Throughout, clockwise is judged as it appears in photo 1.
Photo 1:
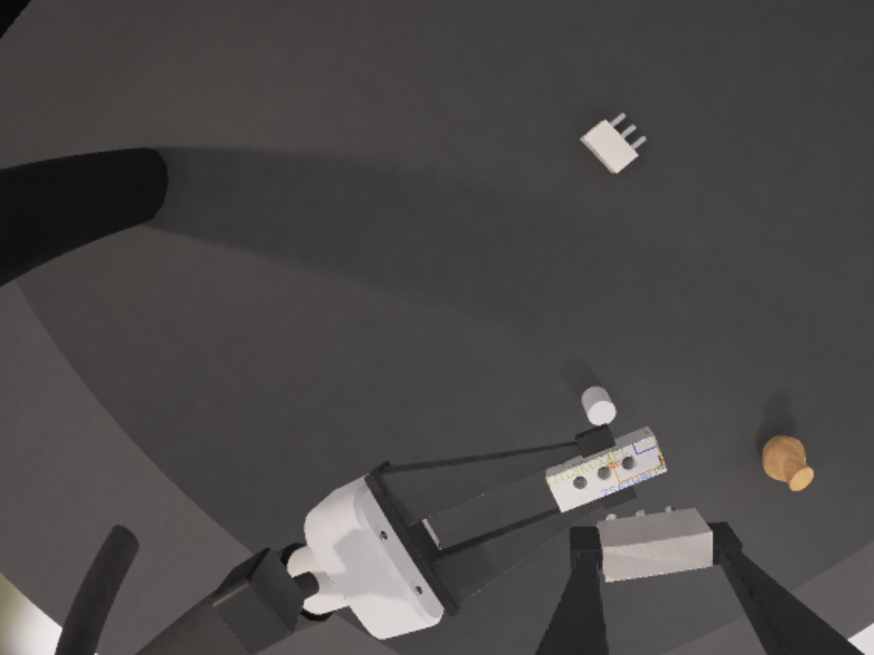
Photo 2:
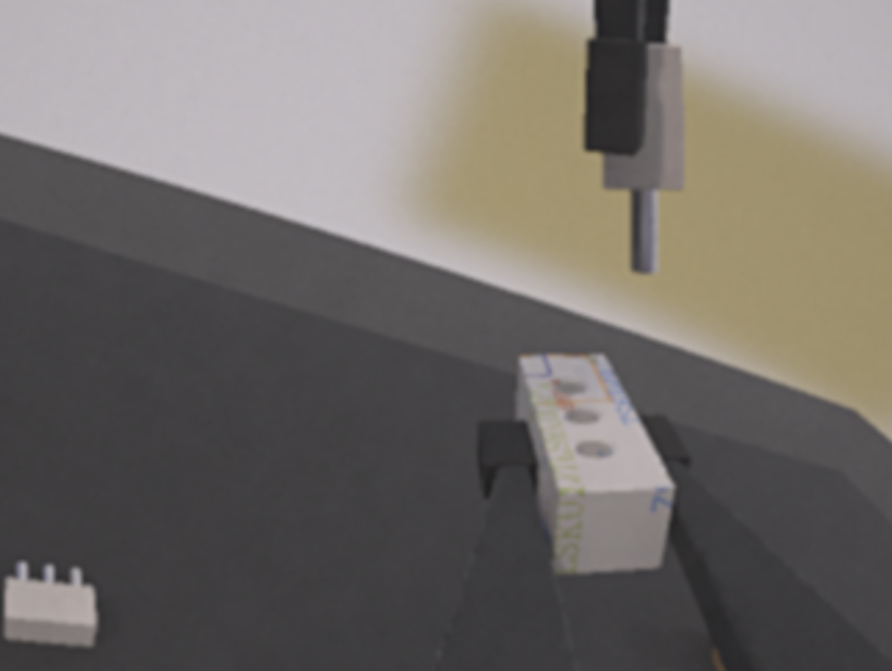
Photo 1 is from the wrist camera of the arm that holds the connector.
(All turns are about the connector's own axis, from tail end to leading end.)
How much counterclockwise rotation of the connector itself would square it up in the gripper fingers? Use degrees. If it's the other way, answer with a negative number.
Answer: -7
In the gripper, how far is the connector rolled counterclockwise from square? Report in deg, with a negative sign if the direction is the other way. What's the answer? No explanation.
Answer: 7
